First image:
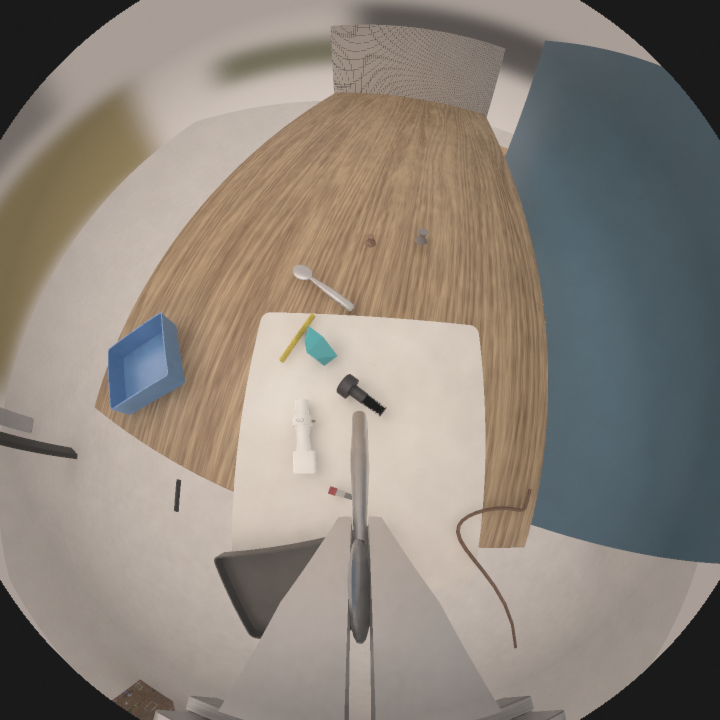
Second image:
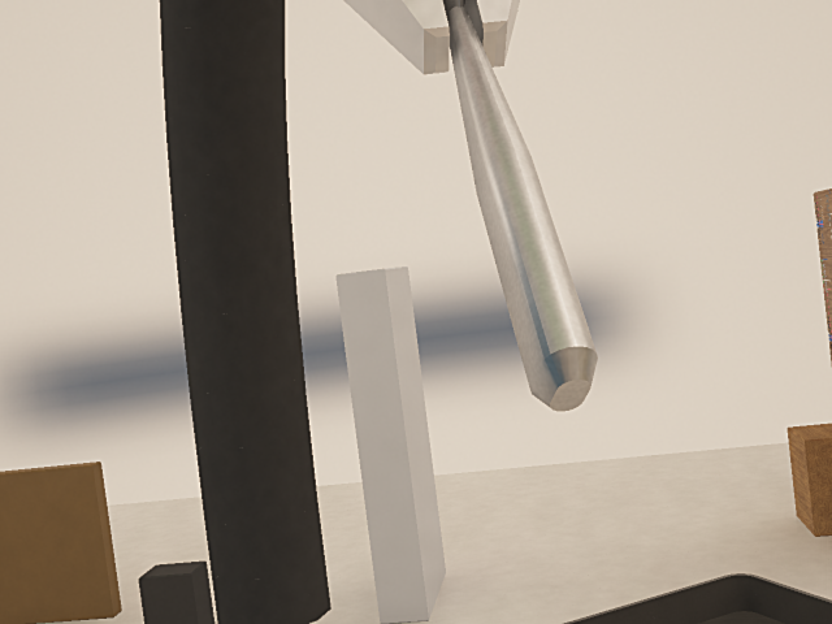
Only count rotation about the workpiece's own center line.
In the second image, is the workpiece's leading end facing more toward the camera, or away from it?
toward
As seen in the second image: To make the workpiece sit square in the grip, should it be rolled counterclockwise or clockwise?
counterclockwise
